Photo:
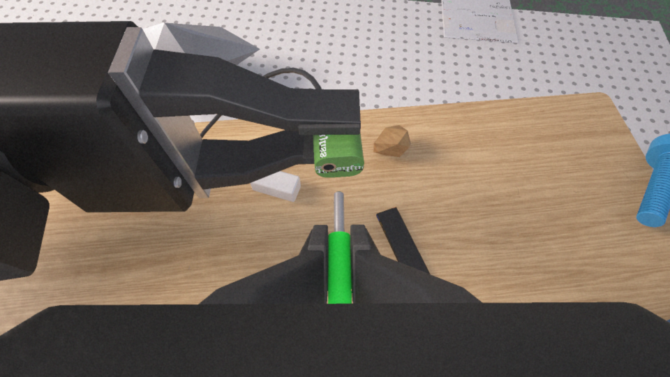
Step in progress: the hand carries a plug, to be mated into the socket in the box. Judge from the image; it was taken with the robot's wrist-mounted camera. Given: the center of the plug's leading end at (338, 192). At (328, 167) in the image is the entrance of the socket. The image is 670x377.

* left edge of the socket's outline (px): (323, 167)
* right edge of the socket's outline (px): (334, 166)
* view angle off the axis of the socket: 57.3°
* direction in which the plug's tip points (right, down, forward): [0.00, -0.87, 0.49]
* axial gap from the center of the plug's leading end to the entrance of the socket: 12 mm
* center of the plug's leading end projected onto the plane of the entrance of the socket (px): (336, 167)
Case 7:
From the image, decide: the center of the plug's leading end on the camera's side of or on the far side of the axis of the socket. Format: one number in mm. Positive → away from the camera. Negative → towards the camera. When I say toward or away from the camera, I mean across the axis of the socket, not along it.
1
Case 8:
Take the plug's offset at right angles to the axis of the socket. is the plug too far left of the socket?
no
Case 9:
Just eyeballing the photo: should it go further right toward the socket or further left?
It should go further left.
